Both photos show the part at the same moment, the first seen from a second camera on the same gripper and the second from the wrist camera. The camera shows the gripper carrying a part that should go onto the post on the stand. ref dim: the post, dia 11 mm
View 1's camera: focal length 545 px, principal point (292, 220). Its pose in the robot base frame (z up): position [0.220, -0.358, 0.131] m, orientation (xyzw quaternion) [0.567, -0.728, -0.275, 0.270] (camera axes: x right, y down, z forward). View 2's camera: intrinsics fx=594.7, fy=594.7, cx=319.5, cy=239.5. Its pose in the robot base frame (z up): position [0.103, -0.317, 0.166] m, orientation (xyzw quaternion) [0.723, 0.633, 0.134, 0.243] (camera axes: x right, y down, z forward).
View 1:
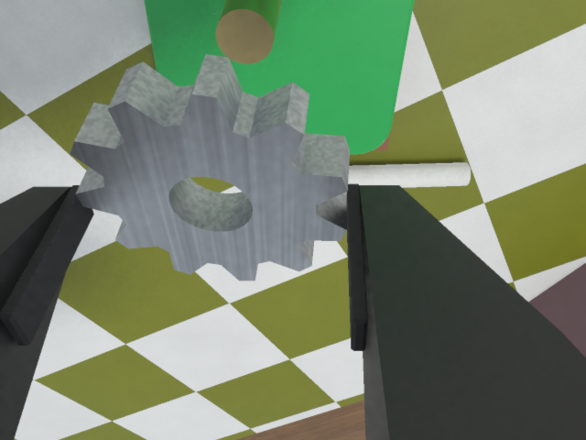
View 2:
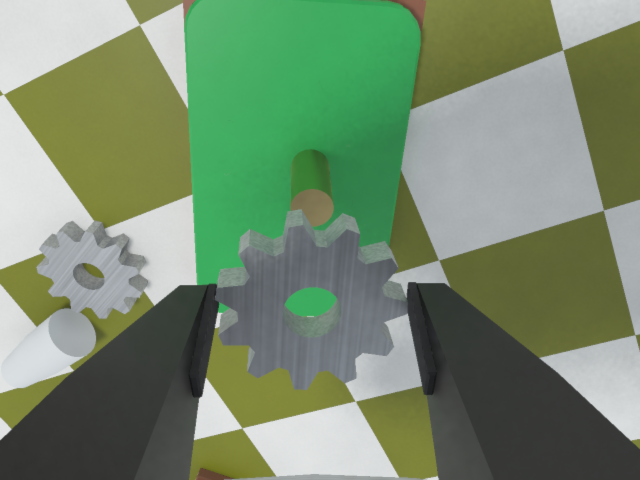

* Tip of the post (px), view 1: (244, 37)
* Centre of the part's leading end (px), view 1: (220, 166)
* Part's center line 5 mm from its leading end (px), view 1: (213, 193)
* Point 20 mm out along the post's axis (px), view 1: (228, 95)
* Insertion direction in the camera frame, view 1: [0.07, -0.71, 0.71]
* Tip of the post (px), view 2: (312, 208)
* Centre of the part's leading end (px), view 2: (309, 293)
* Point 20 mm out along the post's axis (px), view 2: (314, 251)
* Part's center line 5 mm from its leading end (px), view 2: (311, 306)
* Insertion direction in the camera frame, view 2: [-0.04, -0.53, 0.85]
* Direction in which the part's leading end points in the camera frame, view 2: [-0.08, -0.43, 0.90]
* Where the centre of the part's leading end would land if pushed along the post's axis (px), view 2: (306, 205)
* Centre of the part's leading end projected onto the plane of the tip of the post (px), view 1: (252, 42)
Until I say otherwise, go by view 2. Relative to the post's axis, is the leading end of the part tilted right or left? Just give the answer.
Left
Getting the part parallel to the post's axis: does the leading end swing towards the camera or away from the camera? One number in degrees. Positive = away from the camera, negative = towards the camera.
-6.4
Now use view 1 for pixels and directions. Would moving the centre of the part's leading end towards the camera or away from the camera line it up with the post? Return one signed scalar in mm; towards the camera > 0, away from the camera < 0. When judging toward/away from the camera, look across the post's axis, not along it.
0
